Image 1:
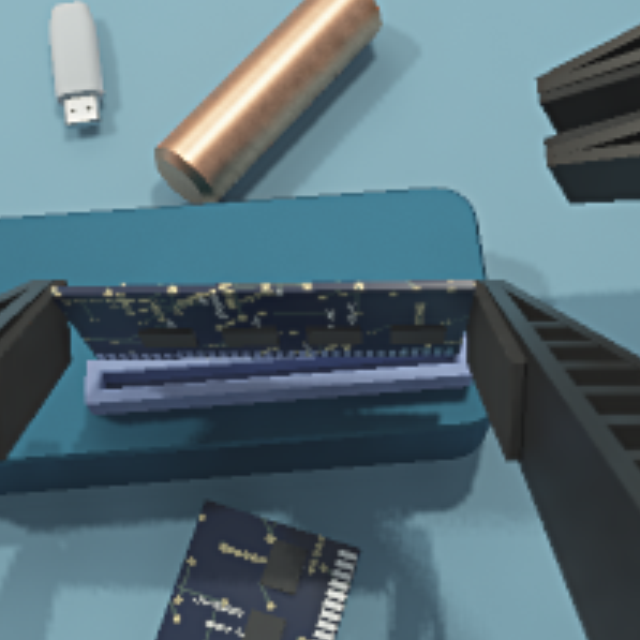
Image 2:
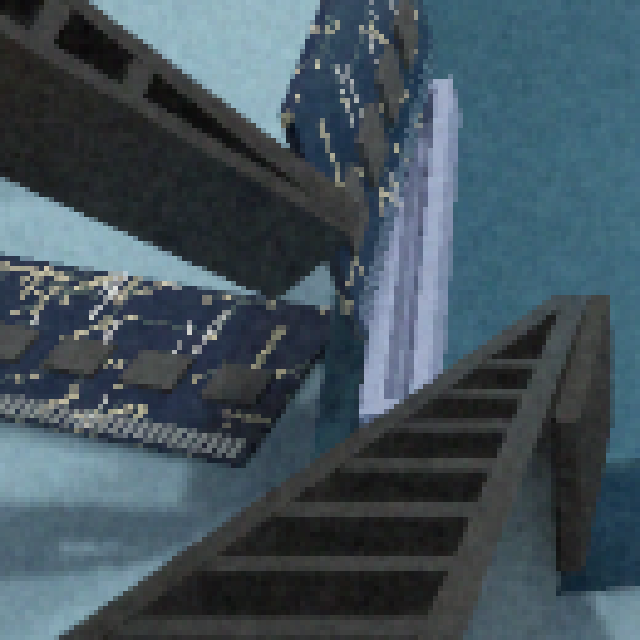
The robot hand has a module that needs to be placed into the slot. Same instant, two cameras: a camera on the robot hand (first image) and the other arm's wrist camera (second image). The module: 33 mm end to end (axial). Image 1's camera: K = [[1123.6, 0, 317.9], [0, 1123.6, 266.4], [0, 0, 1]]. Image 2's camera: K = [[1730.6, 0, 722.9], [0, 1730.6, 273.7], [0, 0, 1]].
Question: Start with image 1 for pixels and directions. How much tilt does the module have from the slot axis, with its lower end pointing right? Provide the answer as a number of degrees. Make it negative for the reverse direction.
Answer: 3
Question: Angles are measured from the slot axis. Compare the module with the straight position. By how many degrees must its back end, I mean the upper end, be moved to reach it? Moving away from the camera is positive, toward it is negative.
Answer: +2°
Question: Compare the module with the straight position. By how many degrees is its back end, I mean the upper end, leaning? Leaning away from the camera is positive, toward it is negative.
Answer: -2°
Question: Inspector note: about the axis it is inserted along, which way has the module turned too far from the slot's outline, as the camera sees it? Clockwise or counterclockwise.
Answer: clockwise
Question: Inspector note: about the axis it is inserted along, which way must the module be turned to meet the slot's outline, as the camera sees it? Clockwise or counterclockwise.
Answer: counterclockwise
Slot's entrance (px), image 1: (279, 367)
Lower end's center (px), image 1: (277, 354)
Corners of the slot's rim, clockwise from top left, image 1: (100, 373), (456, 346), (458, 361), (100, 389)
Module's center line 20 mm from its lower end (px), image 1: (268, 316)
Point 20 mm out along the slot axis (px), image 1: (276, 328)
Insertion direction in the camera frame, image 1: [0.00, 0.42, 0.91]
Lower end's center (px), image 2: (399, 184)
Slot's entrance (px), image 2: (410, 227)
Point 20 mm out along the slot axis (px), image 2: (380, 108)
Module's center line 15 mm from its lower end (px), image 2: (373, 91)
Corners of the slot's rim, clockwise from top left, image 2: (413, 91), (433, 88), (407, 394), (382, 397)
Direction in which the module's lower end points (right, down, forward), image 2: [0.12, 0.78, 0.62]
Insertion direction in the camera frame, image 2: [0.08, 0.75, 0.65]
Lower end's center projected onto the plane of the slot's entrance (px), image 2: (410, 226)
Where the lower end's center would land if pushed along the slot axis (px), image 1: (279, 367)
